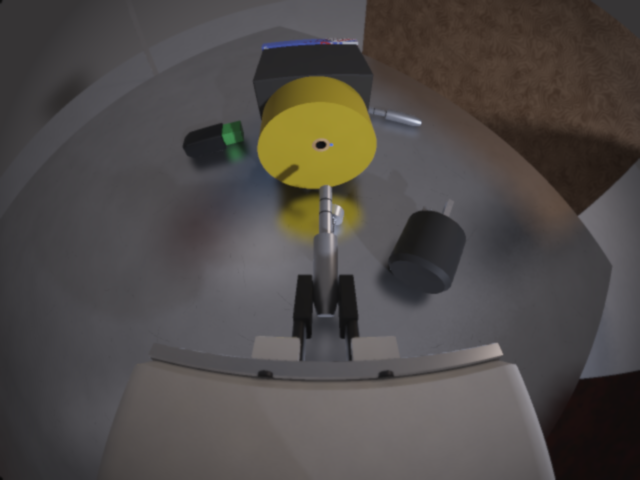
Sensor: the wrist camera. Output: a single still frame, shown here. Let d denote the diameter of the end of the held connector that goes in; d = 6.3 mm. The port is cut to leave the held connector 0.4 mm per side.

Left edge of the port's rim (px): x=315, y=145
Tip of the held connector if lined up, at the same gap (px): x=325, y=187
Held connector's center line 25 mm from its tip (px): x=325, y=228
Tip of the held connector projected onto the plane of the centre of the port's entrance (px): x=321, y=145
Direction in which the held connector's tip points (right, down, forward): [0.00, -0.90, 0.44]
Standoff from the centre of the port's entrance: 33.8 mm
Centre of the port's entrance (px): x=321, y=145
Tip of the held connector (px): x=325, y=187
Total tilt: 5 deg
